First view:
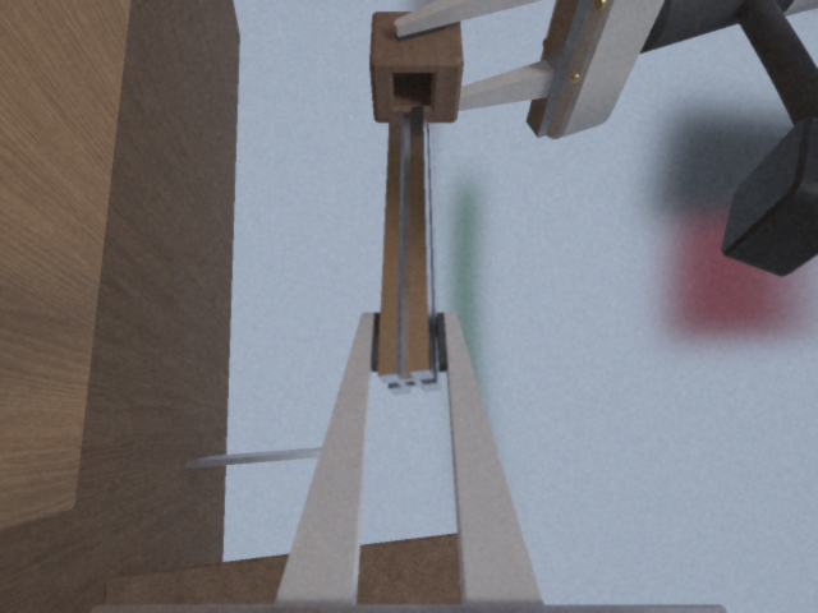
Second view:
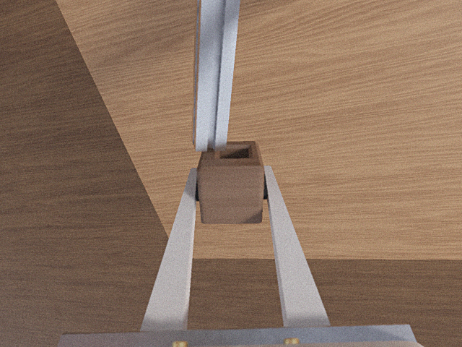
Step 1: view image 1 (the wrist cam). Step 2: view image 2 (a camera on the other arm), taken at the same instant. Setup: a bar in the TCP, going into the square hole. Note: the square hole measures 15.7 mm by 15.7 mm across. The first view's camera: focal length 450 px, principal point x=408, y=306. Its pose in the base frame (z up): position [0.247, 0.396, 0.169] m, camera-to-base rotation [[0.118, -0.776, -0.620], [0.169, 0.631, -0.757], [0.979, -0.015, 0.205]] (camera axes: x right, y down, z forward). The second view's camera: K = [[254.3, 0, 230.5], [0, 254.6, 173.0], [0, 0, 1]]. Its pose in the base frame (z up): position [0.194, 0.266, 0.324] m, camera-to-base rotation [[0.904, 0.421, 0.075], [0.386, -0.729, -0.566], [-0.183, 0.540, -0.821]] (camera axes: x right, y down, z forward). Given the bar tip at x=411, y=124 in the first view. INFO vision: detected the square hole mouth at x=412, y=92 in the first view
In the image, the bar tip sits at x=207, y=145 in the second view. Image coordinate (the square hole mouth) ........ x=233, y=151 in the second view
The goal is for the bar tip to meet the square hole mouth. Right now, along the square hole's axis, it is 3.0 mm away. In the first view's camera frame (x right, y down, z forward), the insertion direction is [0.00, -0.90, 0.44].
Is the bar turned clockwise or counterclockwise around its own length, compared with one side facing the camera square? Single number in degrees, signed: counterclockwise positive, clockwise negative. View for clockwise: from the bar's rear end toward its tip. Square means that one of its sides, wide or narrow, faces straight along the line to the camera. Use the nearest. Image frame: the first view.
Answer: 16
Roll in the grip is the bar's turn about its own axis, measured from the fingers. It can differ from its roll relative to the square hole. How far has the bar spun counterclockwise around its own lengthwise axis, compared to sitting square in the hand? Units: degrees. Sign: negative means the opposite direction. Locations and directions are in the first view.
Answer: 16
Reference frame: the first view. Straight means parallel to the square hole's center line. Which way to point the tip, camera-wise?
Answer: Toward the camera.
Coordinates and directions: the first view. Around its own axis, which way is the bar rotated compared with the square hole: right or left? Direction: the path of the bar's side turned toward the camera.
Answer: Left
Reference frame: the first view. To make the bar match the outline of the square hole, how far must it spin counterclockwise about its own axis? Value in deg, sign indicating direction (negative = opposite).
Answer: -16
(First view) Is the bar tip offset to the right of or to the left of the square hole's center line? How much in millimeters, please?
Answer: Left, 0.6 mm
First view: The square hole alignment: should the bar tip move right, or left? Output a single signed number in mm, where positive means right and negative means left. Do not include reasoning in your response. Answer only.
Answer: 0.6
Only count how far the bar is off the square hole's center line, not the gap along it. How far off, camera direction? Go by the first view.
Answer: 13.3 mm too far from the camera.
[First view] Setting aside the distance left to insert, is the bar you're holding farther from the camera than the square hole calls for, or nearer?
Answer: Farther
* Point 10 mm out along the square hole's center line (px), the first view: x=412, y=110
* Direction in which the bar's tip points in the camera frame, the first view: [0.00, -0.84, 0.54]
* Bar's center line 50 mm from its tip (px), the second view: x=214, y=35
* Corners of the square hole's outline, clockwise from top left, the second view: x=219, y=145, x=248, y=145, x=249, y=157, x=217, y=157
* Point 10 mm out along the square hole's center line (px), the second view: x=233, y=132
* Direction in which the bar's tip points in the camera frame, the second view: [-0.10, 0.89, 0.45]
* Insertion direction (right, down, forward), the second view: [0.02, 0.89, 0.46]
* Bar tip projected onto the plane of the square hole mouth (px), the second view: x=208, y=151
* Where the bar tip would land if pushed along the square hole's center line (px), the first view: x=411, y=119
